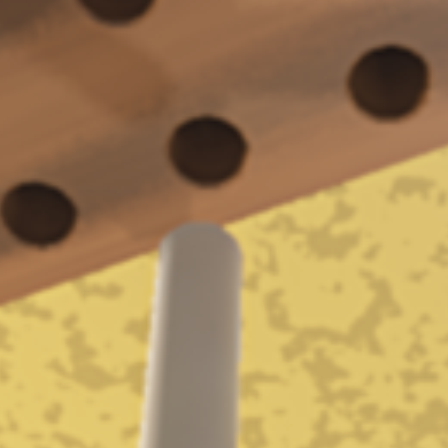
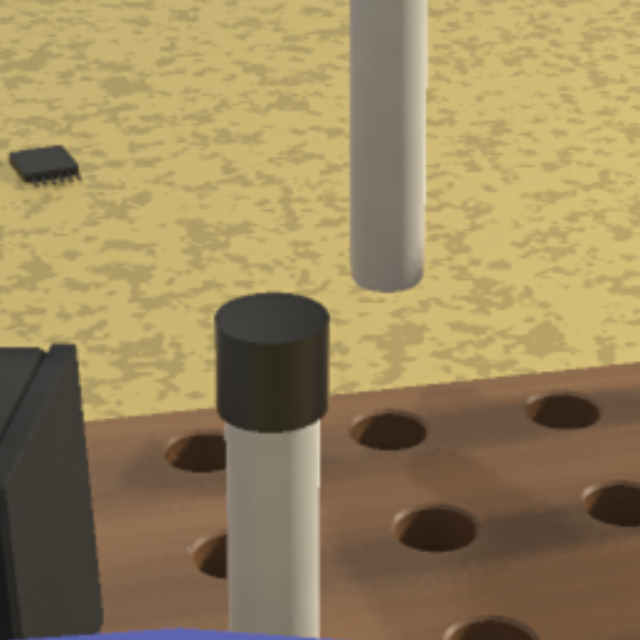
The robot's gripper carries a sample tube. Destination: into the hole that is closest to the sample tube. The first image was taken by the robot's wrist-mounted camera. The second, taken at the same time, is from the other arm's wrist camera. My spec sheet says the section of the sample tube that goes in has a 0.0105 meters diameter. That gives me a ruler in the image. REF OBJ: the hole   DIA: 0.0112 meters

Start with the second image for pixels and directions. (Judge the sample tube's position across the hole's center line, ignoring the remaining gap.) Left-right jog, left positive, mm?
-0.7 mm
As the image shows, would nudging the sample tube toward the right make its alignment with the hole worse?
No
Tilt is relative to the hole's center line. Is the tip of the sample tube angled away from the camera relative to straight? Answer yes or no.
no
